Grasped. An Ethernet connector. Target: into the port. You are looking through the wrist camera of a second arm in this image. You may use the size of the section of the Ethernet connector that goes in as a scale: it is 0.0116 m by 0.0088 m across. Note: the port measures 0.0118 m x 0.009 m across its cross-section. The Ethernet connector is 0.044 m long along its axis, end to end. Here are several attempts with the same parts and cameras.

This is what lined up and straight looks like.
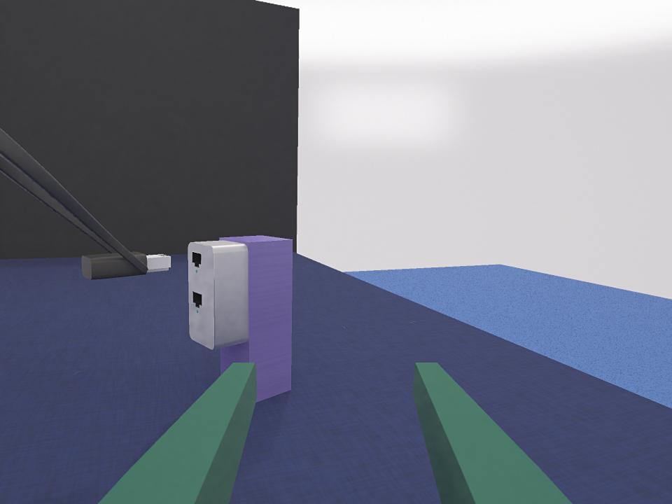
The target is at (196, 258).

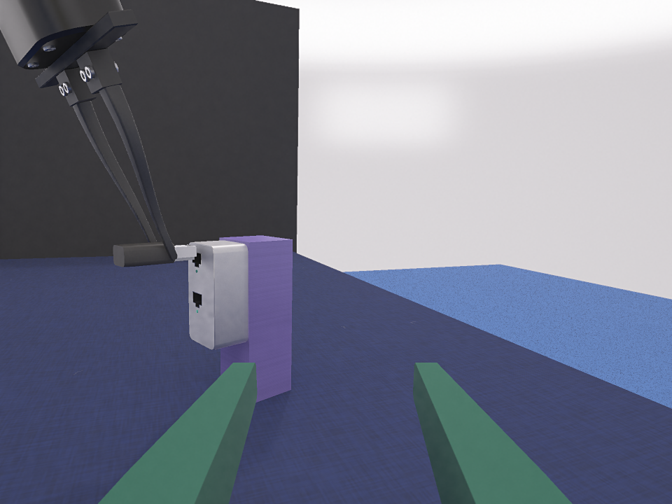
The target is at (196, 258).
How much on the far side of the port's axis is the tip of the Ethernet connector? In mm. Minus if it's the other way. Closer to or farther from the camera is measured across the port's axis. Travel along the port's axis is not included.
-0.7
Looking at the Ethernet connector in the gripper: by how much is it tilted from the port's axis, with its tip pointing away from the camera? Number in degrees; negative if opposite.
0
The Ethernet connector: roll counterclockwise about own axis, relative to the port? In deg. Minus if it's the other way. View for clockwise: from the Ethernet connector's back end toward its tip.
+2
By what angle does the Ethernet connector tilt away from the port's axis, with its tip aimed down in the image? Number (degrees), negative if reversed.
0
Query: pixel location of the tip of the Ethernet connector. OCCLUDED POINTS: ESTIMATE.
(192, 250)
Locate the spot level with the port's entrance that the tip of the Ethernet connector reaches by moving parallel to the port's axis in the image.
(196, 250)
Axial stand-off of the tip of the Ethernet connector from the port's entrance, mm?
2.9 mm

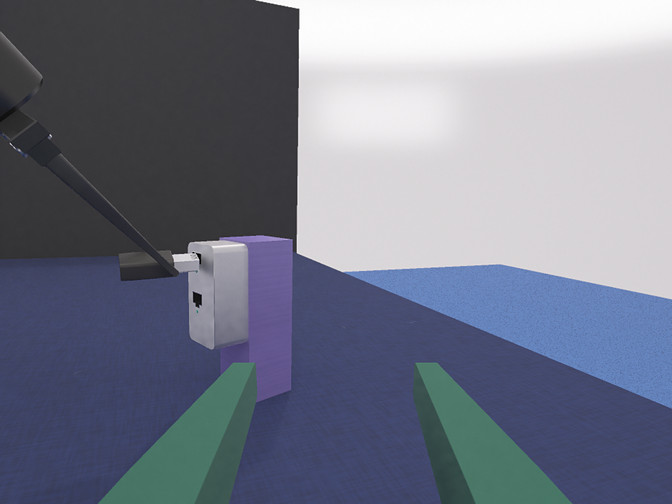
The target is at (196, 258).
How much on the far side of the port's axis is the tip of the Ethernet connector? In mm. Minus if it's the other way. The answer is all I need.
-4.9
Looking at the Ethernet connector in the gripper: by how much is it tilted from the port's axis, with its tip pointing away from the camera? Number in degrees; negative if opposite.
-17
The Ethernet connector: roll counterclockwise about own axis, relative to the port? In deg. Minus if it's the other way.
-14
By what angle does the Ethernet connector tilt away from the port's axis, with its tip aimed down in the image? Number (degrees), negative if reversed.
+1
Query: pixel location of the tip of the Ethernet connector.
(197, 261)
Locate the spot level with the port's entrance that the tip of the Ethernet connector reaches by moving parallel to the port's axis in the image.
(200, 261)
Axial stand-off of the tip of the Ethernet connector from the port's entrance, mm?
2.0 mm

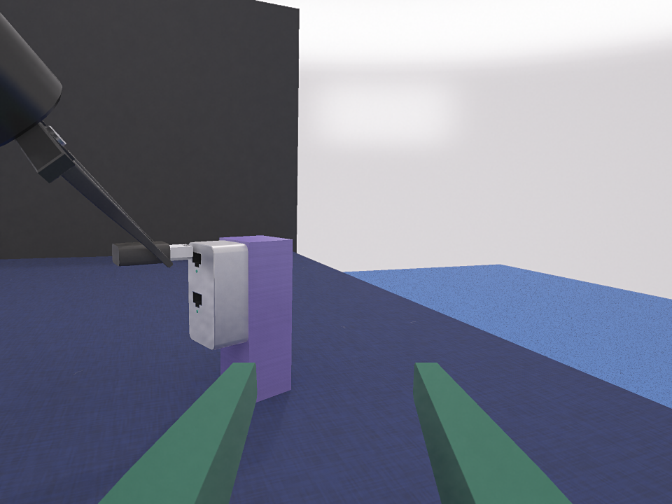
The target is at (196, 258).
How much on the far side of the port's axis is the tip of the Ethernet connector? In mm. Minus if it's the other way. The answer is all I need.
+7.6
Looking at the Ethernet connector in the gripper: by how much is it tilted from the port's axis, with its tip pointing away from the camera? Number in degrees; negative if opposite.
-6
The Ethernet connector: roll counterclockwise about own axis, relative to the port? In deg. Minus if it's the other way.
-2
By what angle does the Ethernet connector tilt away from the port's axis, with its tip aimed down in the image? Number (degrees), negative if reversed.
+1
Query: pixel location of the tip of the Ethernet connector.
(189, 250)
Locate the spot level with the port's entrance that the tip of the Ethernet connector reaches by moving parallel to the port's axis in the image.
(190, 250)
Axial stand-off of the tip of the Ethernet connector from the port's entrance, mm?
0.7 mm
